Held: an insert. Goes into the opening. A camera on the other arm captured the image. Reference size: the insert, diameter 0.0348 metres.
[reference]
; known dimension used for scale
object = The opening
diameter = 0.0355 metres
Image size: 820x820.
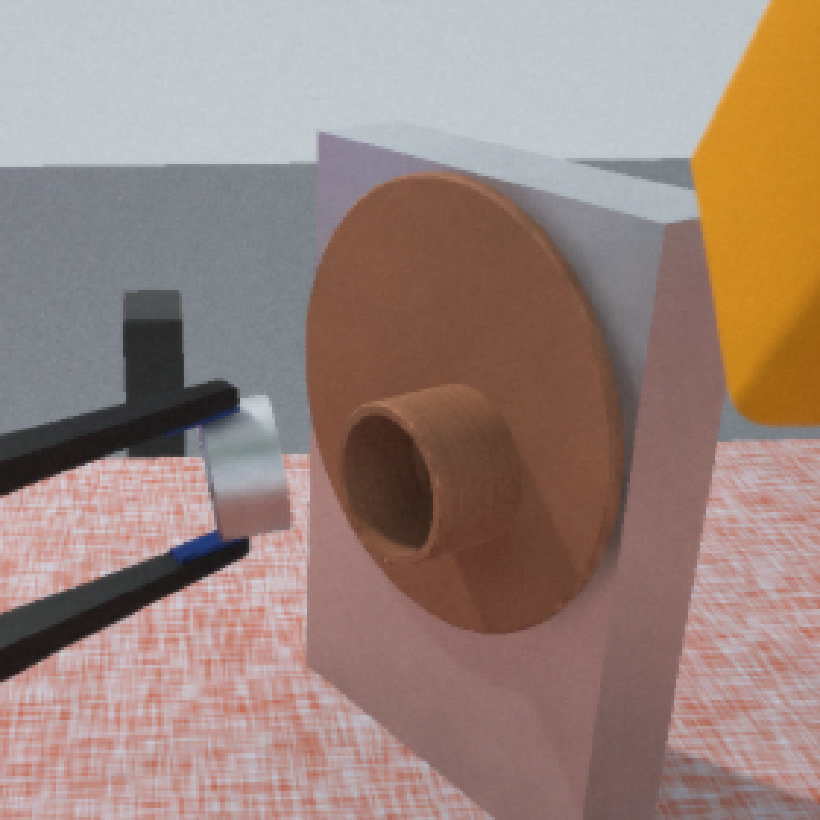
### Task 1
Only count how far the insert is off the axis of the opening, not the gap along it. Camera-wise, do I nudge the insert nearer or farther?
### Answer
nearer

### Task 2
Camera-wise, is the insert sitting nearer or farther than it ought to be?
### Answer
farther

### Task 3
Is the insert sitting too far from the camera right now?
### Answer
Yes

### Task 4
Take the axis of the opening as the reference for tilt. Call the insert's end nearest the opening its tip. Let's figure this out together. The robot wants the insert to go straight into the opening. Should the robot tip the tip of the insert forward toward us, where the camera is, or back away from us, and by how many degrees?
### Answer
Back away from us, 26 degrees.

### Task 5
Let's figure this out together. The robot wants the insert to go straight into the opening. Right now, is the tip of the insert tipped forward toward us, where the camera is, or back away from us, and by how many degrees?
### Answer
Forward toward us, 26 degrees.

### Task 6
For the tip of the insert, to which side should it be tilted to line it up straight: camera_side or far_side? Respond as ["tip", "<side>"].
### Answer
["tip", "far_side"]

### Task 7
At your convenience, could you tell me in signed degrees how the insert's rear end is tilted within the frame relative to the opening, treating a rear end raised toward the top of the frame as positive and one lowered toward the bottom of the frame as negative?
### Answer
+5°

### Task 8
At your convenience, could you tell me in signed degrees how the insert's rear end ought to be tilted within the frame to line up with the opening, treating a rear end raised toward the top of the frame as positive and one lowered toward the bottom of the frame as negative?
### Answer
-5°

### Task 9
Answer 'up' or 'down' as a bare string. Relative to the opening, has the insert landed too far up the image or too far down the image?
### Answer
up
